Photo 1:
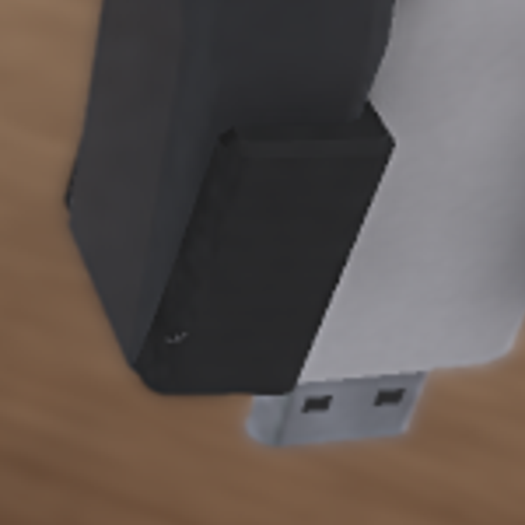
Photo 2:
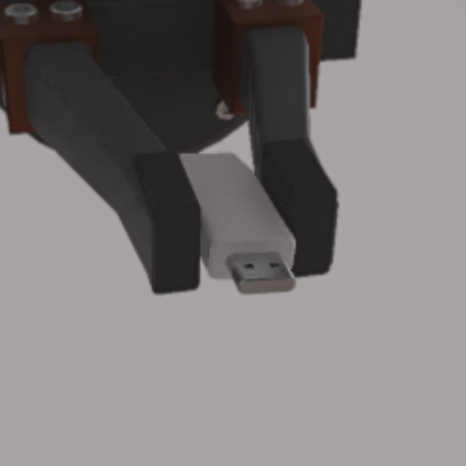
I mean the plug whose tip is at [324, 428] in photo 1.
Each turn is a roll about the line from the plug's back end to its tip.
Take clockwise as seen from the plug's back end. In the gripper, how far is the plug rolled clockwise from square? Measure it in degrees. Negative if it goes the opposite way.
-5

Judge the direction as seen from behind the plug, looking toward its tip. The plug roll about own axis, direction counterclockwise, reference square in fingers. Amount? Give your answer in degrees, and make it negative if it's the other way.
+5
